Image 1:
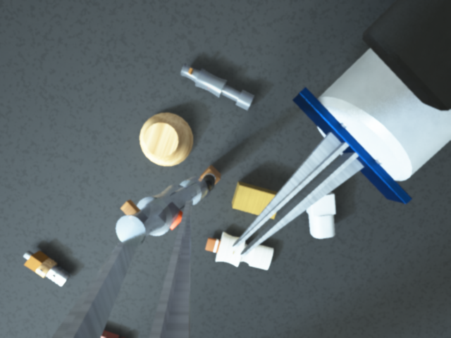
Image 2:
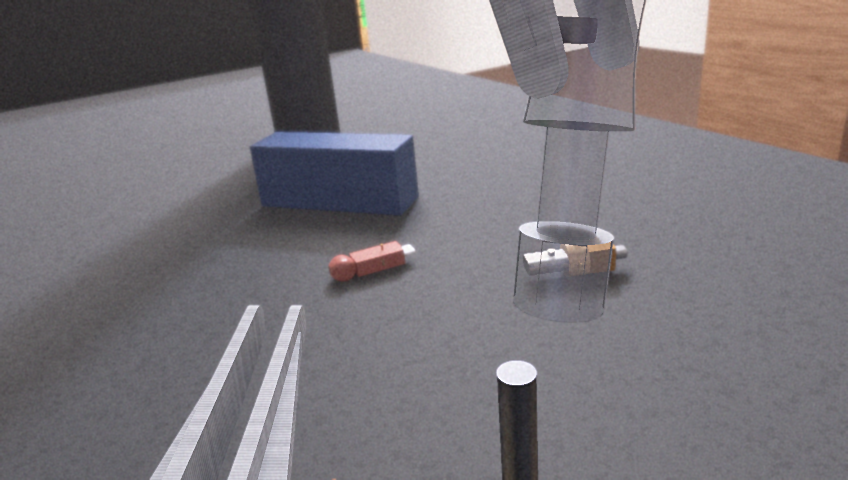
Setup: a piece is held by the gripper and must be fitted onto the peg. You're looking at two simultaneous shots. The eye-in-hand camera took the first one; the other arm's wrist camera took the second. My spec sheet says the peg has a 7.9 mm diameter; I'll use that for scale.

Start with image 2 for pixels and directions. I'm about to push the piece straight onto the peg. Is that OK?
Not yet. Tilt the piece's rear end 6 deg to the left and 11 deg toward the viewer, pivoting on its leading end. Move the piece 8.0 mm to the left. Then guide it straight on.
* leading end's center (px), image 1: [196, 188]
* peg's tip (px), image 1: [204, 192]
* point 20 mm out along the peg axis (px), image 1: [202, 198]
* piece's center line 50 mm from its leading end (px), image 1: [164, 209]
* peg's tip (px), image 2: [516, 372]
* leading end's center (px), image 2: [557, 306]
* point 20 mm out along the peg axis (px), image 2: [513, 285]
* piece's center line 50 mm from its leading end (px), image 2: [589, 25]
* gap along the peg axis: 15.7 mm
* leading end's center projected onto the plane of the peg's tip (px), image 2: [557, 374]
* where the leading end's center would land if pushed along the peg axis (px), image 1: [198, 184]
